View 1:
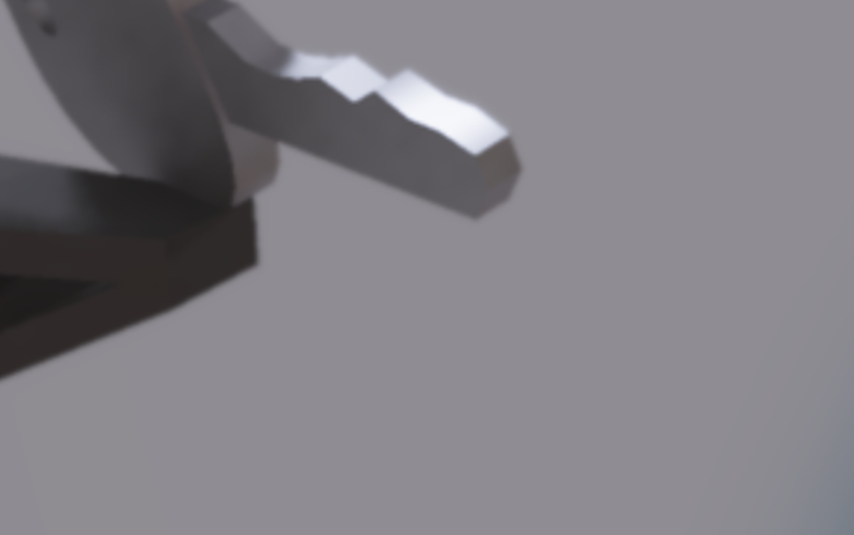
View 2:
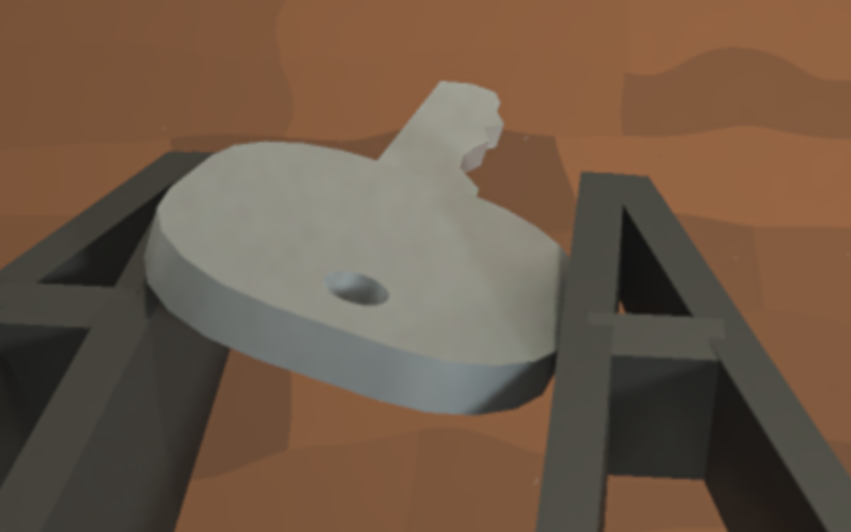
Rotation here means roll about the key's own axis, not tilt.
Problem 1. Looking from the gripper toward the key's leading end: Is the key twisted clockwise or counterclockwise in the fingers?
clockwise
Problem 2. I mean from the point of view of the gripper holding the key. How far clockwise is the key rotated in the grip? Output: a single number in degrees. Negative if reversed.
18
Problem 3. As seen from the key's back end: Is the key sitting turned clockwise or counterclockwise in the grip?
clockwise
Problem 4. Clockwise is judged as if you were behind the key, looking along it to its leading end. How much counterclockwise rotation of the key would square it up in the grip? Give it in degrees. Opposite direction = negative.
18
